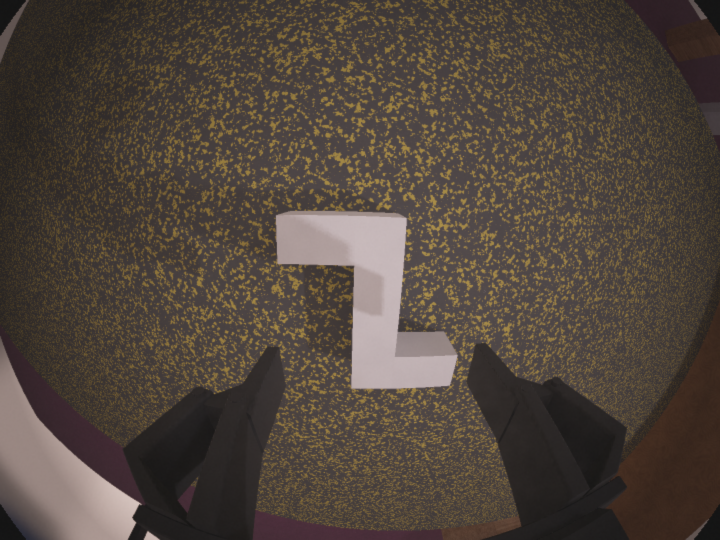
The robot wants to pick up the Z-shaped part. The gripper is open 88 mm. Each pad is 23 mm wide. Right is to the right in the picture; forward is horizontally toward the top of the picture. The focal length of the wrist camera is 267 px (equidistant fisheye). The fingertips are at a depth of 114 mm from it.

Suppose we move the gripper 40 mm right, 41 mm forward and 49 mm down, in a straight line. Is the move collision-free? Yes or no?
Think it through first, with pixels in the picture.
Path of the gripper's tip: (379, 370) to (442, 255)
Height above the table: 76 mm to 27 mm
After 67 mm, a finger hits the Z-shaped part at (349, 243).
Answer: No
